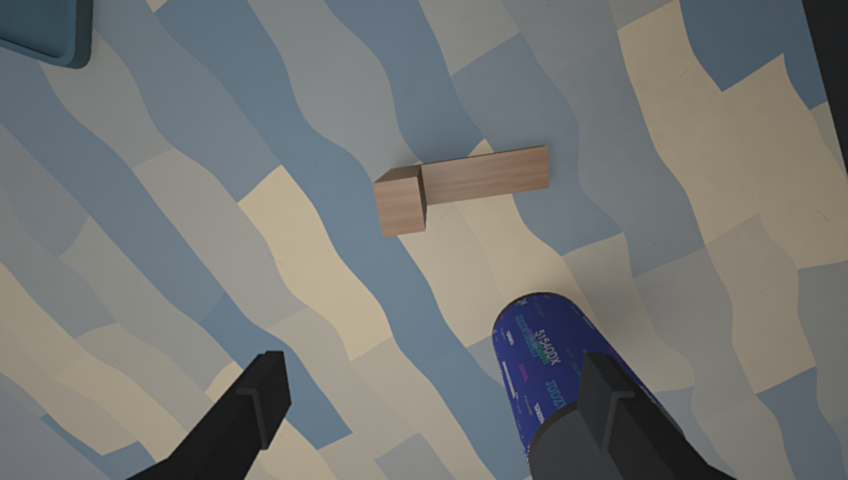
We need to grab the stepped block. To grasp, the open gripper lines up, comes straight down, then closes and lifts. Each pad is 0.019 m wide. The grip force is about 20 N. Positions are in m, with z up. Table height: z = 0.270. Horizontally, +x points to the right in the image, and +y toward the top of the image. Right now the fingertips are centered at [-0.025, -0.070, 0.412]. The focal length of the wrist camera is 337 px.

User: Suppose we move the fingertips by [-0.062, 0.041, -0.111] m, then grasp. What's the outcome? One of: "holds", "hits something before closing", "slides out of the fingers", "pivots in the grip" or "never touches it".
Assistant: hits something before closing

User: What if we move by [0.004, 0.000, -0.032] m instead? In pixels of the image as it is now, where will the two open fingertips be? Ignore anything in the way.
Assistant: [328, 325] and [556, 326]

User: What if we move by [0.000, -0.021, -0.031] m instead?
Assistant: [322, 370] and [543, 372]
